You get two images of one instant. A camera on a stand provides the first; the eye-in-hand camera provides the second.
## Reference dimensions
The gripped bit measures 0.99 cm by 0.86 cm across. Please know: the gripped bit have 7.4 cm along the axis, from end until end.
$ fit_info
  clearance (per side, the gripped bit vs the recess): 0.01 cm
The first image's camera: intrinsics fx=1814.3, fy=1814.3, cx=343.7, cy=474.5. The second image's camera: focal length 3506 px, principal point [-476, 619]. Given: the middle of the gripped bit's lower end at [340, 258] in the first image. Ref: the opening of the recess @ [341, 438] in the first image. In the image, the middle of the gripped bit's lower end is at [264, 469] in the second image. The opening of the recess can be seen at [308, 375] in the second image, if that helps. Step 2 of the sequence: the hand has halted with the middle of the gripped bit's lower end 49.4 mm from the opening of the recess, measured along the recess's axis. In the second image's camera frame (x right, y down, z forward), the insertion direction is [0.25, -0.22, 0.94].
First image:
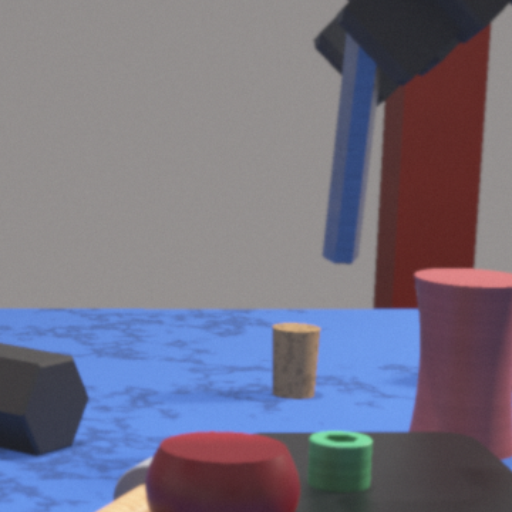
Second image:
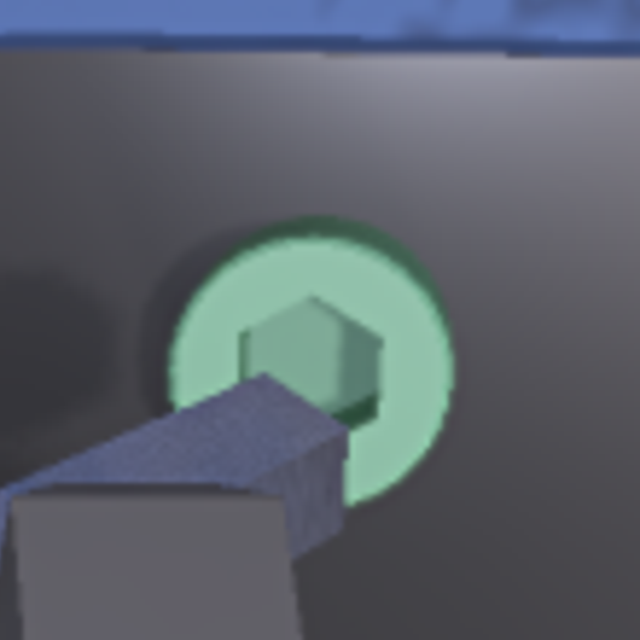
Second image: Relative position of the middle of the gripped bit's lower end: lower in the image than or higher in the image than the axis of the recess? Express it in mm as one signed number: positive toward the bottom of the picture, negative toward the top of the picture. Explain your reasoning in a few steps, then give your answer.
Tip at [264, 469], recess at [308, 375]
Gap along the axis ≈ 49.4 mm
Pushed straight in, it lands at [306, 329]
Its miss has a component of 45.5 px toward the top of the picture
Scale that way ≈ 15.89 px/mm
Offset = 45.5 / 15.89 = 2.9 mm
Final answer: -2.9
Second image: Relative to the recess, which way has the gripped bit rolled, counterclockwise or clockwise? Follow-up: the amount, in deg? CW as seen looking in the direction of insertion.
0°
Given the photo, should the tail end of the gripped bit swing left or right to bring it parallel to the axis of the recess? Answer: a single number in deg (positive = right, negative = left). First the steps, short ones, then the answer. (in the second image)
Tip at [264, 469]
10 mm back along its center line: [197, 504]
If it were straight, that would be at [252, 507]
The difference has a component of 55.6 px left
At about 21.87 px/mm, that's 55.6 / 21.87 = 2.5 mm
Its tail end leans asin(2.5 / 10) = 14° that way, so its tip points right
Final answer: 14
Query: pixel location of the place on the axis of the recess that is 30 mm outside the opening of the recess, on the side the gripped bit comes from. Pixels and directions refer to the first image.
[346, 330]
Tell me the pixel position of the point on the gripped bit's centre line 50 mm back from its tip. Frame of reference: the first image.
[361, 75]
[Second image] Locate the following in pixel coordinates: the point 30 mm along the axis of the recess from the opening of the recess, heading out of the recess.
[286, 458]
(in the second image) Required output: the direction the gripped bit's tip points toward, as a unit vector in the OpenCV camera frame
[0.49, -0.20, 0.85]
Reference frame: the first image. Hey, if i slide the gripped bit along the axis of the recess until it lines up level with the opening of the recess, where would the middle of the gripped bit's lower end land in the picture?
[331, 438]
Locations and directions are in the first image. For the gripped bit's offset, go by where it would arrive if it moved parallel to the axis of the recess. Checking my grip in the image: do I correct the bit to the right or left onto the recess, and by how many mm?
Right, 2.7 mm
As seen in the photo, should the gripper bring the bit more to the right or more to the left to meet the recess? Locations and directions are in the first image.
It should bring it more to the right.
